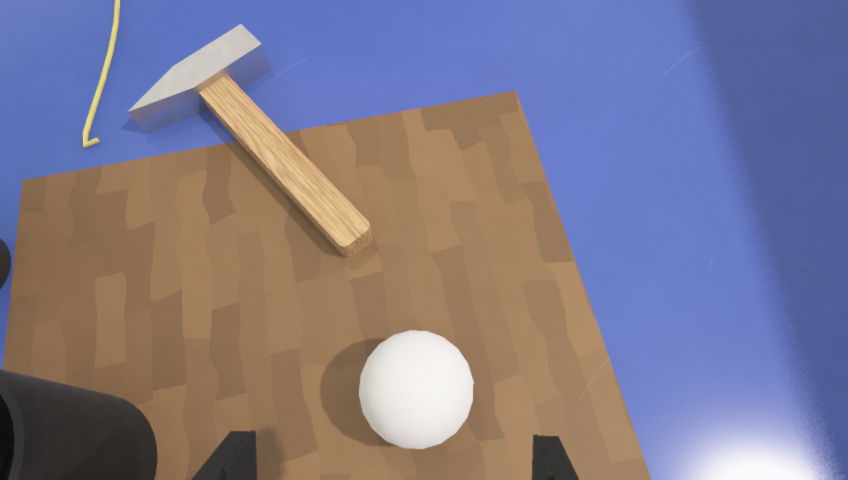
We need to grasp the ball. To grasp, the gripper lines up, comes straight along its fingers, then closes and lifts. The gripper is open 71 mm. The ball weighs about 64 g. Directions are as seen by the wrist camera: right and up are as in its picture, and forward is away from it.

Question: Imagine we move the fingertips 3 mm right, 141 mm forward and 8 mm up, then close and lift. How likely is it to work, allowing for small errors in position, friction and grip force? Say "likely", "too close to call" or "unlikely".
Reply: likely
